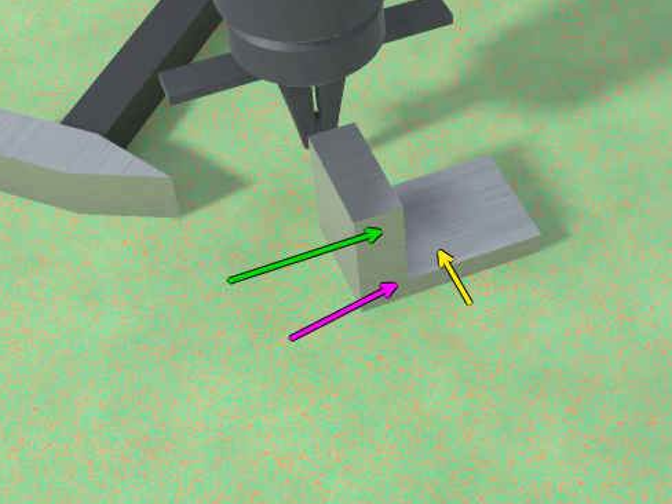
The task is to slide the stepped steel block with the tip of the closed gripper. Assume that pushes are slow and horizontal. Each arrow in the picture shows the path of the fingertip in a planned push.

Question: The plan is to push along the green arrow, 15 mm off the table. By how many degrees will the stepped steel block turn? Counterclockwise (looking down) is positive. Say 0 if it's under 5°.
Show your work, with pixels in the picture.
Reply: The push goes from (229, 280) to (379, 232).
In the picture, it goes mostly right.
The center of mass is at (393, 219). Projected to the push's height, it's at (394, 227).
The push's line passes through the center of mass.
Pushing right, through the center of mass, slides it with almost no turn.
Answer: 0
